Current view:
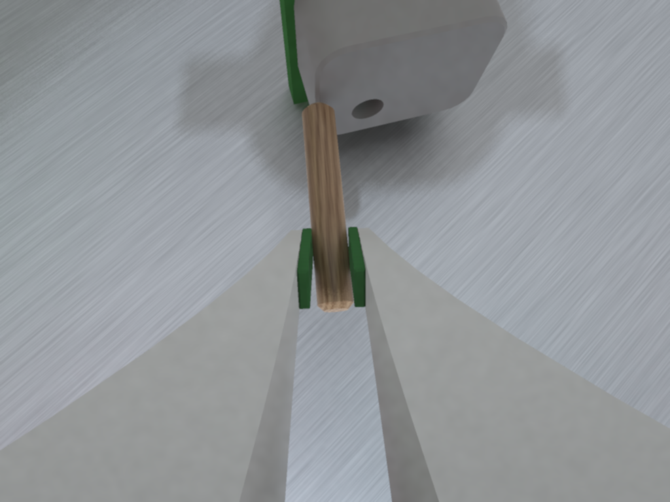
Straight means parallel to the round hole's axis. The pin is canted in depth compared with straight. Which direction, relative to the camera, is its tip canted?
Away from the camera
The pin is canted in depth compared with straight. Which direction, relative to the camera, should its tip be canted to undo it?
Toward the camera
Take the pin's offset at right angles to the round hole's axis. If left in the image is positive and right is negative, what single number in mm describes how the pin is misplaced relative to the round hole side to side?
+14.1 mm
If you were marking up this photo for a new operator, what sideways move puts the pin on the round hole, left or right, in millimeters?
Right, 14.1 mm
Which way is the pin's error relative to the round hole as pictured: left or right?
Left
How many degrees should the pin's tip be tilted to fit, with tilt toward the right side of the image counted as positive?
-10°
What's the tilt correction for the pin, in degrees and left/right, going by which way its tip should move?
10° left
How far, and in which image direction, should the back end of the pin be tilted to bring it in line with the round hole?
10° to the right
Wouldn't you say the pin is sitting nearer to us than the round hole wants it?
Yes
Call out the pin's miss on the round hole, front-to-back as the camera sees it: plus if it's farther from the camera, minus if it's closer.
-14.0 mm
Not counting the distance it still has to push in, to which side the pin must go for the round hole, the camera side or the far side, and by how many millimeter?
To the far side, 14.0 mm.
